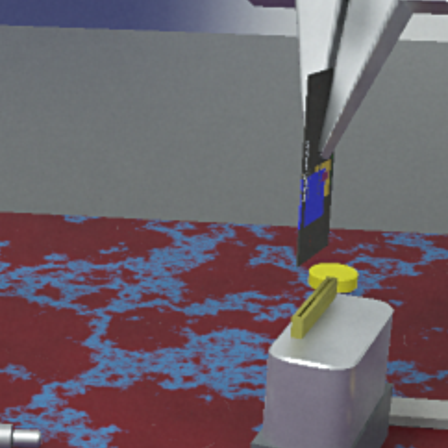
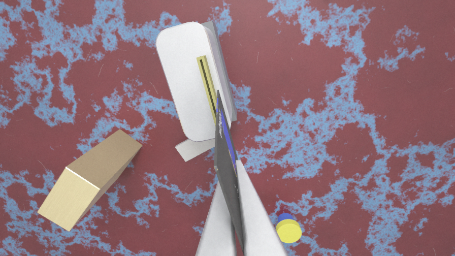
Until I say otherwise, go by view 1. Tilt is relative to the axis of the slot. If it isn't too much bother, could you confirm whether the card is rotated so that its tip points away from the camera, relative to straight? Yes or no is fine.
No
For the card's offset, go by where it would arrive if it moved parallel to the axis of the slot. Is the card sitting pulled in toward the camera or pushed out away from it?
Pushed out away from the camera, 21.2 mm.
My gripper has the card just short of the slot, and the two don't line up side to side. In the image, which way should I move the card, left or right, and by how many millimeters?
Right, 3.1 mm
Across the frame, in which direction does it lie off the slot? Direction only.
left
